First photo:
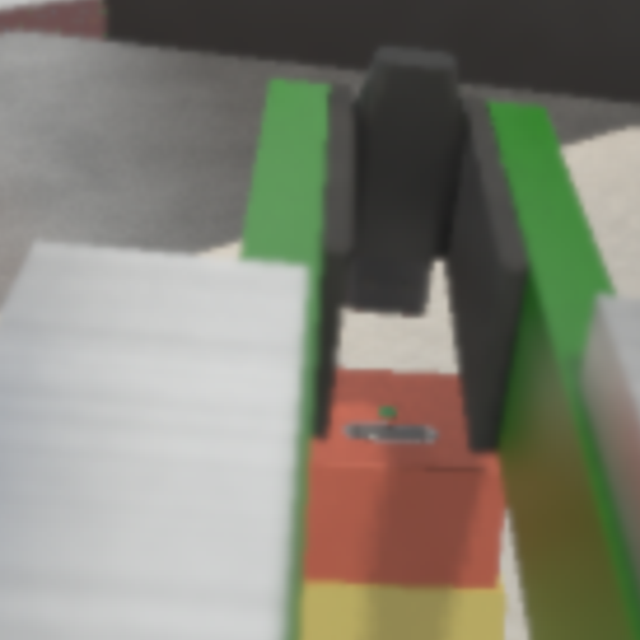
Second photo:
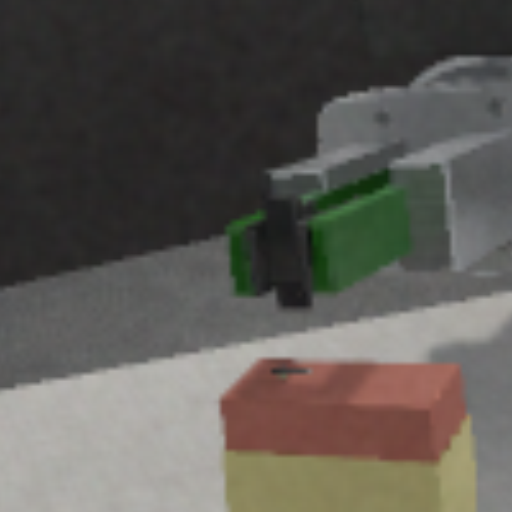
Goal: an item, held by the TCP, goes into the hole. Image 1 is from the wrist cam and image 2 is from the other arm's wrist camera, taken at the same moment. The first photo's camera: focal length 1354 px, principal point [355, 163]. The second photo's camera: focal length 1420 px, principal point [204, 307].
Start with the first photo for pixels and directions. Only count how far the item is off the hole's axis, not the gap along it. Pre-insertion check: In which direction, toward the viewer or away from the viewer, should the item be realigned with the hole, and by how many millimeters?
Away from the viewer, 2.9 mm
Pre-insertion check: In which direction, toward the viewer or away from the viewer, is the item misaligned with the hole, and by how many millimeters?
Toward the viewer, 2.9 mm
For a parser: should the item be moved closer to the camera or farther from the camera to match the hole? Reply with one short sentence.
It should be moved farther from the camera.
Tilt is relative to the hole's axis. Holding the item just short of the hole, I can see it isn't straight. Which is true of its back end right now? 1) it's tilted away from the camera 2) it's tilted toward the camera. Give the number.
2
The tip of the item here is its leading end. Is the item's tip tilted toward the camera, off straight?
No.
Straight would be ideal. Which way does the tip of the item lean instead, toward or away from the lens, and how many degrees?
Away from the lens, 8°
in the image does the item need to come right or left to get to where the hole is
right
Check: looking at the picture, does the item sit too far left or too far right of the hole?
Too far left
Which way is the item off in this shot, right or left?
It's off to the left.
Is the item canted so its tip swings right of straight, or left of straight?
Left
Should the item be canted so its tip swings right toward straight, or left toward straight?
Right
